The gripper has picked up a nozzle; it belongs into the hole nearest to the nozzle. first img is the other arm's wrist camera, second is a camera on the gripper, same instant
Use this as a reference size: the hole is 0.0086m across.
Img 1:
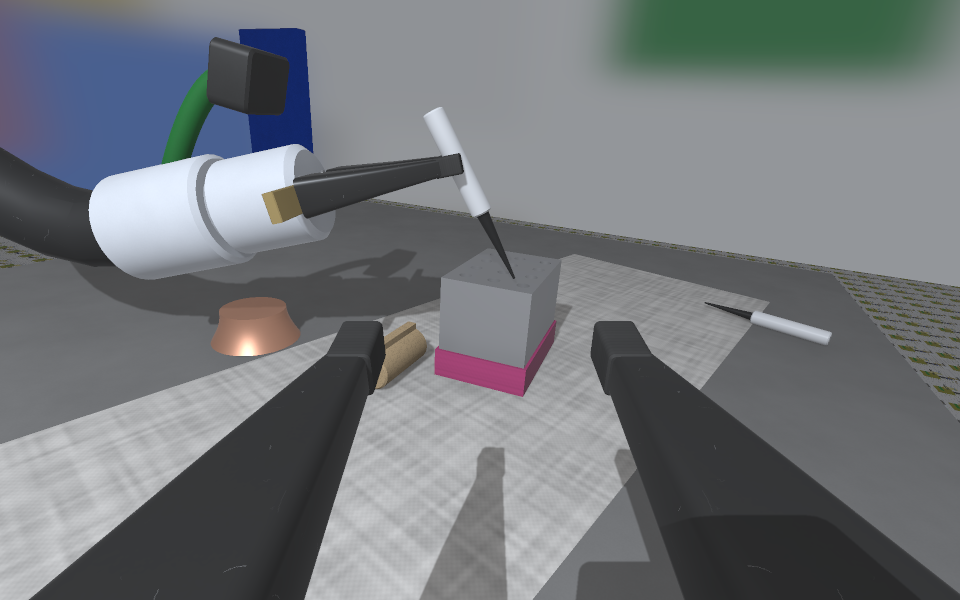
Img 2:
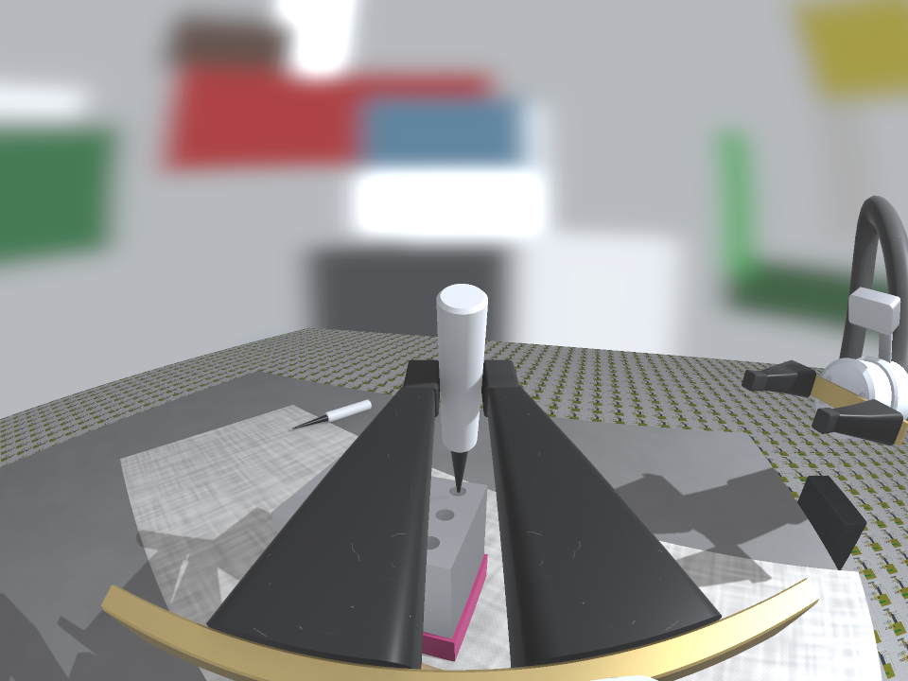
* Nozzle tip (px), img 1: (514, 278)
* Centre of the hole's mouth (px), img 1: (523, 285)
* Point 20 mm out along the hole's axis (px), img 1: (526, 255)
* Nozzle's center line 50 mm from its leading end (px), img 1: (479, 208)
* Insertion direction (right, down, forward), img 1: [-0.06, 0.93, 0.36]
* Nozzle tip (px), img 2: (458, 491)
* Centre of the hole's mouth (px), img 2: (457, 491)
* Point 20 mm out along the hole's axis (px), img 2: (457, 457)
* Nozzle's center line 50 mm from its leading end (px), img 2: (459, 434)
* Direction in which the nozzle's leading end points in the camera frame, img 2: [0.00, 0.74, 0.68]
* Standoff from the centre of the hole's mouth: 4.4 mm
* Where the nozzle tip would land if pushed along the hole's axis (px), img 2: (458, 498)
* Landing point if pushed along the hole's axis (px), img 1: (513, 284)

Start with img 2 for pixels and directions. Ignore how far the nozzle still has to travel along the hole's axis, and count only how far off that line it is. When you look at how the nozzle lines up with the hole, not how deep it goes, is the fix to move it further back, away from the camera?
Yes

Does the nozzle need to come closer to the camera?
No.
